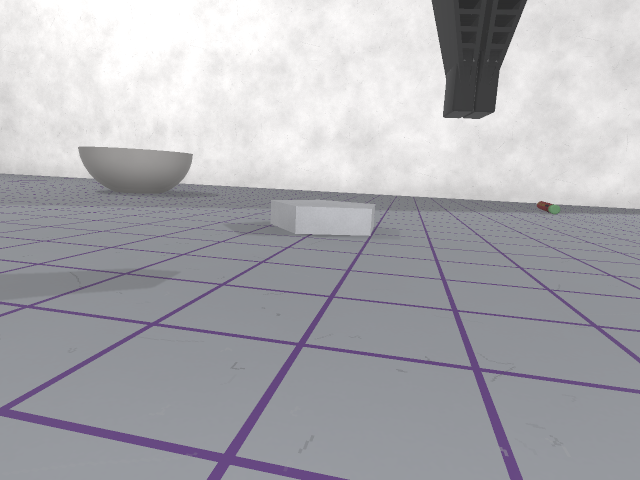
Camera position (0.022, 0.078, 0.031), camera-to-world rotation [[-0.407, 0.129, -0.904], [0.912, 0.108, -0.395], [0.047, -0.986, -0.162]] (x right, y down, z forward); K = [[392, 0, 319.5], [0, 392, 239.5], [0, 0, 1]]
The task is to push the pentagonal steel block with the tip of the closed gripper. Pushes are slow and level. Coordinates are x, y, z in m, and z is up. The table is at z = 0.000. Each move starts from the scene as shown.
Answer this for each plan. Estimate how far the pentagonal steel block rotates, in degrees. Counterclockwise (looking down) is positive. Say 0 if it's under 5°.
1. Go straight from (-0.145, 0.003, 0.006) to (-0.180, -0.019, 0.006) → -22
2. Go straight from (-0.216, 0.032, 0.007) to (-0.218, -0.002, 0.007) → 21
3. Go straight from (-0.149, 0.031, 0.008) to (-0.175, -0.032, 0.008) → -41
